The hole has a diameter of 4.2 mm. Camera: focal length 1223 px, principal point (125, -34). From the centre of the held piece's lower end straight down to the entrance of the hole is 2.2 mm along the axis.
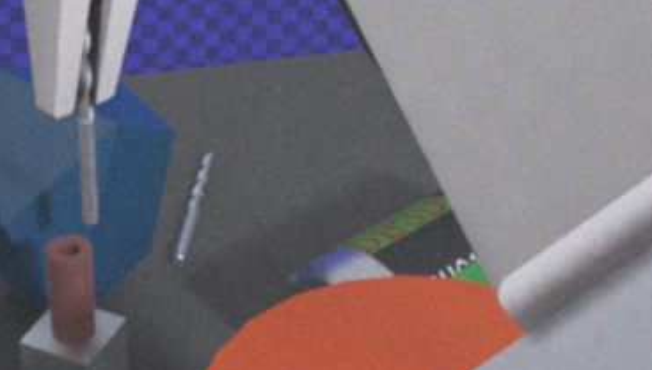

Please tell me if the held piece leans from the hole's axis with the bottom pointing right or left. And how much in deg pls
0°

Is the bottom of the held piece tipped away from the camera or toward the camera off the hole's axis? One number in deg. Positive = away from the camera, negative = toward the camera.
0

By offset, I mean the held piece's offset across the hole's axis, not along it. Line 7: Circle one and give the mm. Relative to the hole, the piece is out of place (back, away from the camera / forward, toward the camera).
Back, away from the camera, 6 mm

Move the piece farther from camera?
No

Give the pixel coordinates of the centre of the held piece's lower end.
(90, 221)

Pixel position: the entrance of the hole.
(69, 248)

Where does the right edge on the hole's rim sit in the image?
(79, 247)

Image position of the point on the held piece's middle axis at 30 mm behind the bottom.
(84, 87)

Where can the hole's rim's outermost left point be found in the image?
(58, 249)

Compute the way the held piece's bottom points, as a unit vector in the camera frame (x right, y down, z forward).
[0.03, 0.92, 0.39]

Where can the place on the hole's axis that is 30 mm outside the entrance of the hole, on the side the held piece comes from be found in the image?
(61, 113)

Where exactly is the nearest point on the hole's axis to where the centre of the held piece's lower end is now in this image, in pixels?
(68, 239)
